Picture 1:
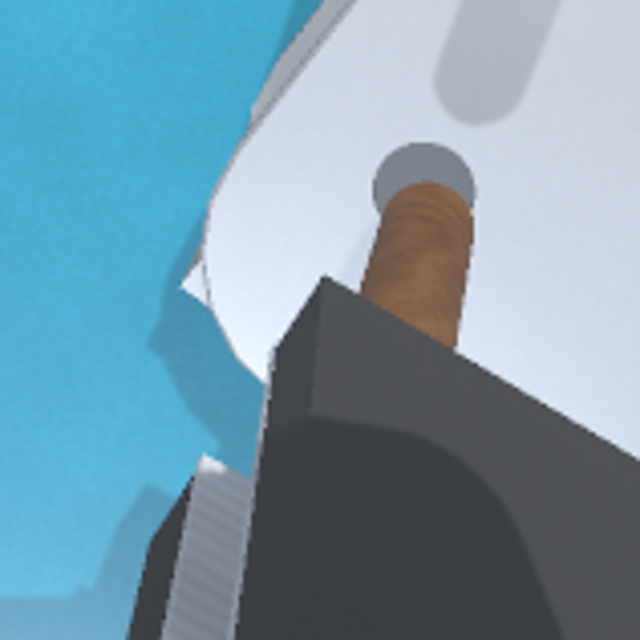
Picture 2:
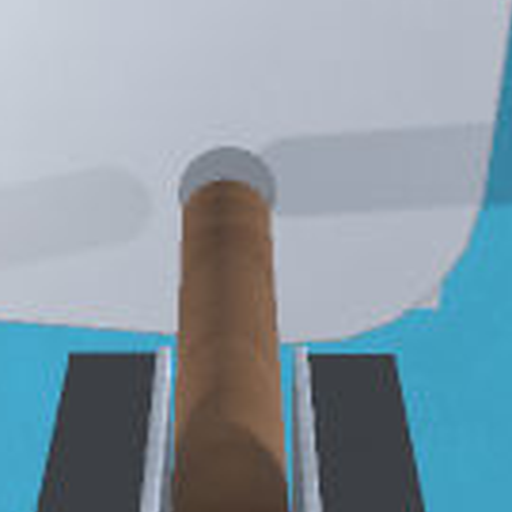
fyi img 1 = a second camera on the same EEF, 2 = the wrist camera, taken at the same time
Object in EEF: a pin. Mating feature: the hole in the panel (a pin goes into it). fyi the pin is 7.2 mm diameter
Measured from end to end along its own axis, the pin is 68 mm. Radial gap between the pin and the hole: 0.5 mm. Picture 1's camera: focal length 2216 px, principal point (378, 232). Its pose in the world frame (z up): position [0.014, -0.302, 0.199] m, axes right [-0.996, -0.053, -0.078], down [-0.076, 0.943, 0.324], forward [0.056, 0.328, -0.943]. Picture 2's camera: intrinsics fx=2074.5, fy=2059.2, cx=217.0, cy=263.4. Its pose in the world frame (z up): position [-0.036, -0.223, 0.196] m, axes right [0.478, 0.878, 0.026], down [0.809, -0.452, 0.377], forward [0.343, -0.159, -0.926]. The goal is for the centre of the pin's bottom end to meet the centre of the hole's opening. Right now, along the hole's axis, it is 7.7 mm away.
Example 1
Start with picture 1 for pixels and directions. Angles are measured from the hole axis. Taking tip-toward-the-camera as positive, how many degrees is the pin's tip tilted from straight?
-2 degrees
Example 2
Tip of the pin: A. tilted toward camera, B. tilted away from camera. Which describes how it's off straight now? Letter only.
B
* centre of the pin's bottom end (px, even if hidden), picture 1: (428, 224)
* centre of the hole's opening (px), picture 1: (423, 191)
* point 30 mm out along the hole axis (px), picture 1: (397, 329)
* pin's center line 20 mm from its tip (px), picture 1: (408, 308)
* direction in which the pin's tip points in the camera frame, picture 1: [0.09, -0.29, 0.95]
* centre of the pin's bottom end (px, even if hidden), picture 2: (226, 216)
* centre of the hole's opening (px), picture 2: (227, 192)
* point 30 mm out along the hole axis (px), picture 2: (240, 335)
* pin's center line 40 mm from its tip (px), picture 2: (228, 453)
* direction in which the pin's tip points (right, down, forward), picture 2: [0.00, -0.40, 0.92]
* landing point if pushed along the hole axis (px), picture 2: (223, 184)
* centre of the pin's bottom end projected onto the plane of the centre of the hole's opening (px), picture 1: (433, 193)
